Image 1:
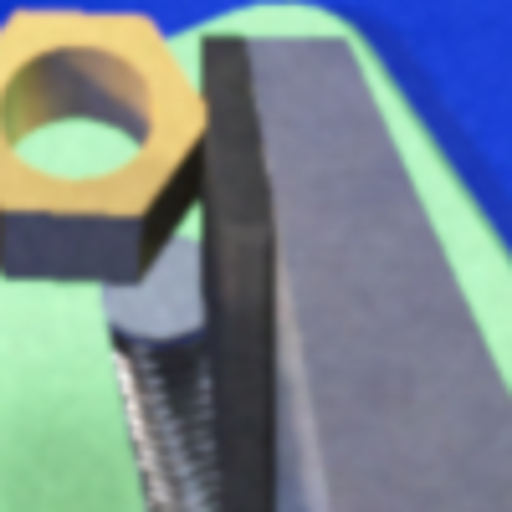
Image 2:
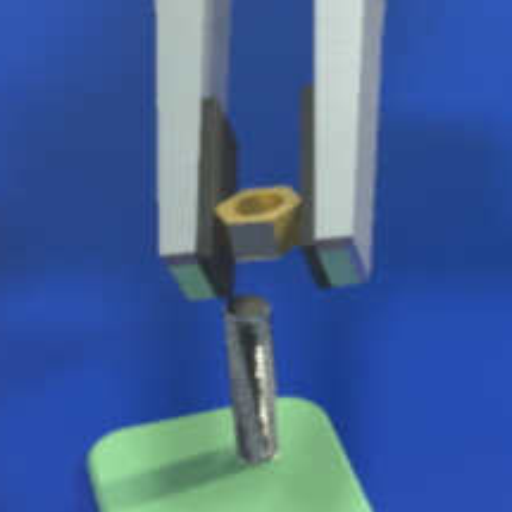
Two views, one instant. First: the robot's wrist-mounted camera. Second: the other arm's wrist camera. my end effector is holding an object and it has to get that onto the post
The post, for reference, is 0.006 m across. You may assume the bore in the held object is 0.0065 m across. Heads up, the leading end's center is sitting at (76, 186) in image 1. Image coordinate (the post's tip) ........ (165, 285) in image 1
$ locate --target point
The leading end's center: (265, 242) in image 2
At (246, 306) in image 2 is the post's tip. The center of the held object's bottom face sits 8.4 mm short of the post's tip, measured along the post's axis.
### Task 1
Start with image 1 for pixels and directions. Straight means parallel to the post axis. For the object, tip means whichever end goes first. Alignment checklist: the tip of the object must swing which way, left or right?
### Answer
right
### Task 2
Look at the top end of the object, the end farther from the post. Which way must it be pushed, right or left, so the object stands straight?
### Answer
Left
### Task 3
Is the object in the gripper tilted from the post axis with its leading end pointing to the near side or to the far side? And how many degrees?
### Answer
8° to the far side
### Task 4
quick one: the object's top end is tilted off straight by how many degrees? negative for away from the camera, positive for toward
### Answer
+8°
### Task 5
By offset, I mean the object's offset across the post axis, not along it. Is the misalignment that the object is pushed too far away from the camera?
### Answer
No
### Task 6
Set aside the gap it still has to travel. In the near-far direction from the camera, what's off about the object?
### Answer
It's too near the camera.
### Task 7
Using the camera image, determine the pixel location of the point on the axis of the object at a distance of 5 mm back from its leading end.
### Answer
(76, 111)
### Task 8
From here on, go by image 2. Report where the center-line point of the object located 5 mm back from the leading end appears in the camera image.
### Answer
(258, 205)
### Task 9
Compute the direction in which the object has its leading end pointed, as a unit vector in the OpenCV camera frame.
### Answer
[0.16, 0.86, 0.49]
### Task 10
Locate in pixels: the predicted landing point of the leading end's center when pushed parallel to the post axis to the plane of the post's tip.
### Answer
(269, 299)
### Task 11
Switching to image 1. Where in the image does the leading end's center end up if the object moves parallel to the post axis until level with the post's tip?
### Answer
(106, 322)
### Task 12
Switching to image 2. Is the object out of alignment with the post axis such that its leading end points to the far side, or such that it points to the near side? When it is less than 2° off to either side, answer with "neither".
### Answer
near side
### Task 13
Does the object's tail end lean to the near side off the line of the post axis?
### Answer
no
